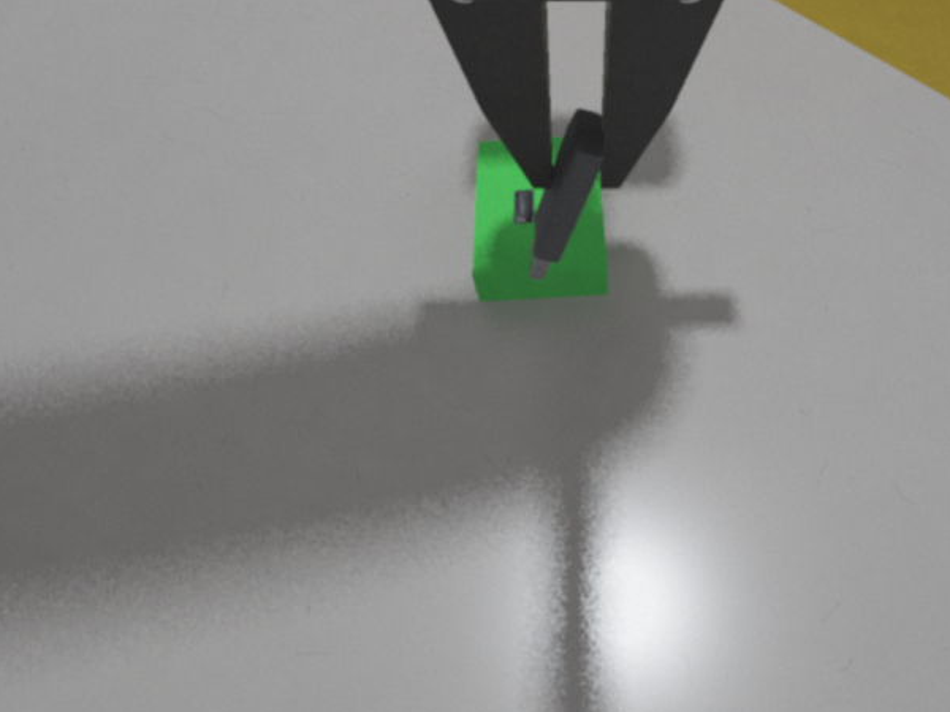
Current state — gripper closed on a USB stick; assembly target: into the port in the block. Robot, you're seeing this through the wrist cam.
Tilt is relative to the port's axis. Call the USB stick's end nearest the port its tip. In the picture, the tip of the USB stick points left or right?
left
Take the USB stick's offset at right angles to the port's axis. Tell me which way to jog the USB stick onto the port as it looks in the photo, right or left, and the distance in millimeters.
Left, 1.0 millimeters
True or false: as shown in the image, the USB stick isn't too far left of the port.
True
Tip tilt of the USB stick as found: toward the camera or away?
As found, the tip is tilted 2.1° toward the camera.
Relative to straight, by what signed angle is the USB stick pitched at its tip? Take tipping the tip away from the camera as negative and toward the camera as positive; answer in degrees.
+2.1°
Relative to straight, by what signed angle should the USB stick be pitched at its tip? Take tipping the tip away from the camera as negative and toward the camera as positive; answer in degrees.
-2.1°
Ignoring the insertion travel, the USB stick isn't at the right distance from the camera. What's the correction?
Move it farther from the camera.
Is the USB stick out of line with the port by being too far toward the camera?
Yes
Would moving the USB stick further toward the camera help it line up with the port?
No
